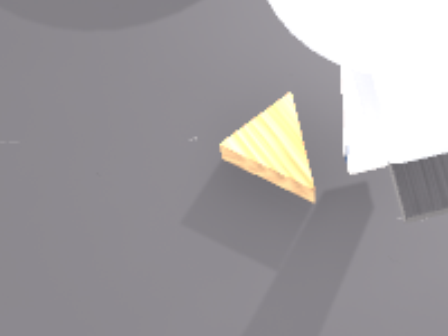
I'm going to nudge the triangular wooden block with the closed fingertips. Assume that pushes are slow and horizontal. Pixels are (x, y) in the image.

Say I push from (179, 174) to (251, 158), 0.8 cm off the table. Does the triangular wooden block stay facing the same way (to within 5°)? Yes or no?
No
